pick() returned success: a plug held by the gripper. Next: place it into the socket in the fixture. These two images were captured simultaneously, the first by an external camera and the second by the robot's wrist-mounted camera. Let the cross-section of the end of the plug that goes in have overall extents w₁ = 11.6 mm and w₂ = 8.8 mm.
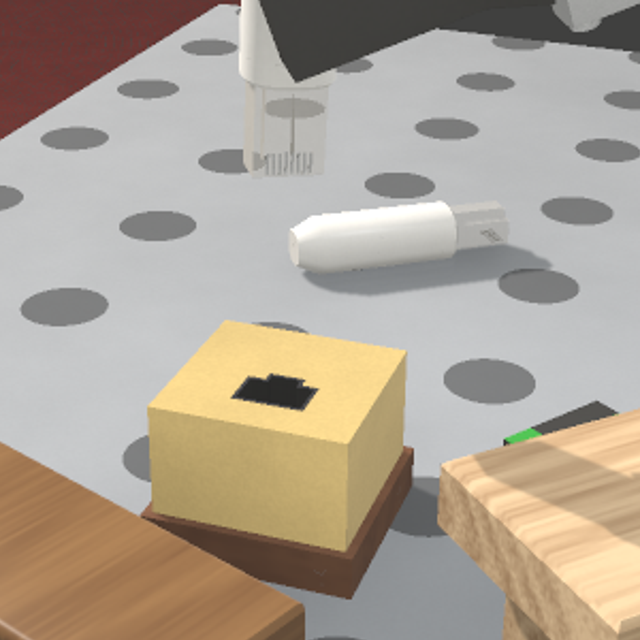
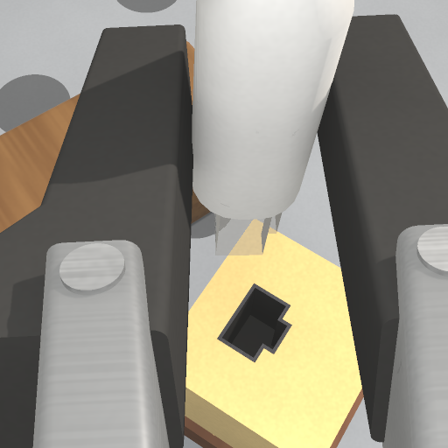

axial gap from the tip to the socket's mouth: 44.0 mm
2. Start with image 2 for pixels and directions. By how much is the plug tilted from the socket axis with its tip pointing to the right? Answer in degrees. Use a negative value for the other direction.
-1
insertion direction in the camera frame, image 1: [-0.03, 0.89, 0.46]
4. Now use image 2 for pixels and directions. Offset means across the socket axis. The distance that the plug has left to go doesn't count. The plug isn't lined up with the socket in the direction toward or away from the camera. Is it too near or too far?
Too near
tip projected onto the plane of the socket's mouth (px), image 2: [226, 323]
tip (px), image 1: [283, 169]
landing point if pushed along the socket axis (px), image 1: [283, 408]
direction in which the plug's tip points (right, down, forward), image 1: [-0.07, 0.90, 0.44]
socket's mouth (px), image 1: [275, 393]
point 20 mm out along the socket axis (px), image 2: [262, 281]
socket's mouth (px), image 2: [254, 321]
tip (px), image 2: [237, 218]
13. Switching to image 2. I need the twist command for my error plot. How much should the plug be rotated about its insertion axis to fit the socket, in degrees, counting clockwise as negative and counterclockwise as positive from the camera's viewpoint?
-35°
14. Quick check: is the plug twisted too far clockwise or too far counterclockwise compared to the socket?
counterclockwise
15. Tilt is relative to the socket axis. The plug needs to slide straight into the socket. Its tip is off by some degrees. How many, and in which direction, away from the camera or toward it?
2 degrees, away from the camera.
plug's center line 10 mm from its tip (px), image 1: [285, 109]
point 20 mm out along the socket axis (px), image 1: [274, 291]
